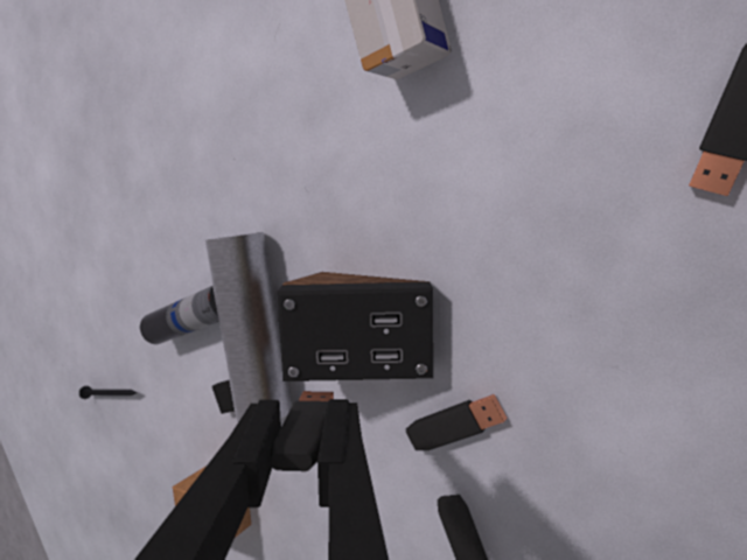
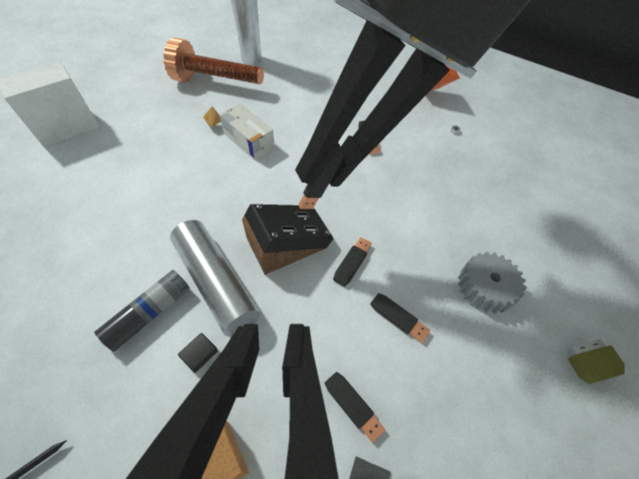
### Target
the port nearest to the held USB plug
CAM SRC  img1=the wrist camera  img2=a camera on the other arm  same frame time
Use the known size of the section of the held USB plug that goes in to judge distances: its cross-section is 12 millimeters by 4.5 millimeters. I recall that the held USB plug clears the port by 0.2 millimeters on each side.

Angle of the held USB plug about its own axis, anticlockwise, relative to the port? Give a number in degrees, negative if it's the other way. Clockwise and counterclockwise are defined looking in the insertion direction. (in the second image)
-1
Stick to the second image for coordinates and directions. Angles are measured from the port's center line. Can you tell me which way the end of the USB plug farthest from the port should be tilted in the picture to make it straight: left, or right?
Right
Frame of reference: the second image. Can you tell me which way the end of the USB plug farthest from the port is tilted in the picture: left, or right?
Left
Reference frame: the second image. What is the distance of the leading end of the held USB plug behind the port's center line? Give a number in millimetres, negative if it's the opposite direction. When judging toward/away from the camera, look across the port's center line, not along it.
-5.7
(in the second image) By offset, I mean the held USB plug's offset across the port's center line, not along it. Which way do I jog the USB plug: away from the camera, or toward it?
away
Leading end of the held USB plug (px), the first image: [318, 396]
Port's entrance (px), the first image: [332, 357]
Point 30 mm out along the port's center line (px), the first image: [326, 383]
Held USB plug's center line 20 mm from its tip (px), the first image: [309, 418]
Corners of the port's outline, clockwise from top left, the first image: [318, 352], [346, 351], [346, 361], [318, 362]
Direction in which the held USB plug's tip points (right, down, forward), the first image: [0.06, -0.17, 0.98]
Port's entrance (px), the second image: [288, 229]
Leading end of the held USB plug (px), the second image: [305, 206]
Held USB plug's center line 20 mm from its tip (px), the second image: [316, 186]
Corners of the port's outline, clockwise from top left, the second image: [281, 226], [293, 226], [296, 231], [283, 231]
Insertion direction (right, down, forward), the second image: [-0.48, 0.66, 0.58]
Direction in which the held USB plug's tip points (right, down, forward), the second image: [-0.43, 0.67, 0.60]
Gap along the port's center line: 30.6 mm
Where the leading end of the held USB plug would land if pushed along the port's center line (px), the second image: [288, 233]
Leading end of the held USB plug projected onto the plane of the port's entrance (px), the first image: [325, 367]
